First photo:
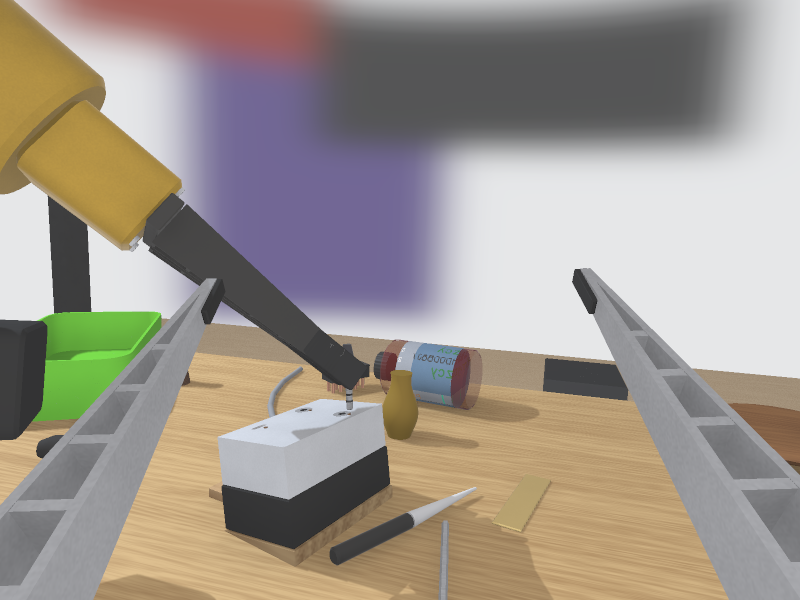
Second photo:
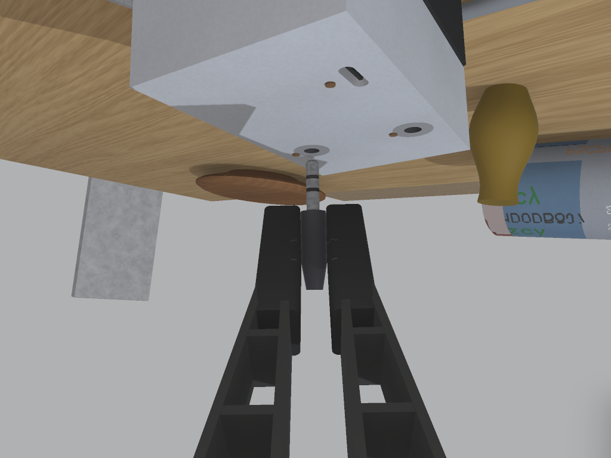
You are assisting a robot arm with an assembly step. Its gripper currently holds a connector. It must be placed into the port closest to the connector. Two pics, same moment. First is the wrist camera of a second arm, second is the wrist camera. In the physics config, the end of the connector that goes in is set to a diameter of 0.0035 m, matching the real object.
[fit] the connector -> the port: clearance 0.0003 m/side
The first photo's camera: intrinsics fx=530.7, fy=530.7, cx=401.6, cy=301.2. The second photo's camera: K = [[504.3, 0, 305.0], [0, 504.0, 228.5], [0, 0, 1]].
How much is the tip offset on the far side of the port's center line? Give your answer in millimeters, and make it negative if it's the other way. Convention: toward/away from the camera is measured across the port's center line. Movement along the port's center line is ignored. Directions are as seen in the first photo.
2

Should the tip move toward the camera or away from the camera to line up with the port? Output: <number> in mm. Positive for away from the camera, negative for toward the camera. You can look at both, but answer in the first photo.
-2

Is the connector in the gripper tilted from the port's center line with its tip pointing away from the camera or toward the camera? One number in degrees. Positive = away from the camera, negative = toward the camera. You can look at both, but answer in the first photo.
-1

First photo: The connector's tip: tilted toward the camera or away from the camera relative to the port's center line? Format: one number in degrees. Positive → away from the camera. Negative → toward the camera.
-1
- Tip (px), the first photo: (349, 409)
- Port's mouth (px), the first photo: (342, 413)
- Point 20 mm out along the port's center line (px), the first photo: (338, 376)
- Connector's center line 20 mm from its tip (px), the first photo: (348, 372)
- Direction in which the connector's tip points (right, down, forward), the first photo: [0.04, 1.00, 0.04]
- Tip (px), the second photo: (312, 161)
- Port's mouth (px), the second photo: (311, 150)
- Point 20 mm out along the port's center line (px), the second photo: (313, 225)
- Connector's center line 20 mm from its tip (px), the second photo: (313, 233)
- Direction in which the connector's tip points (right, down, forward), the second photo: [-0.02, -0.99, 0.11]
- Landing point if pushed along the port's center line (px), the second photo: (312, 156)
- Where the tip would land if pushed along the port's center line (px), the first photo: (350, 412)
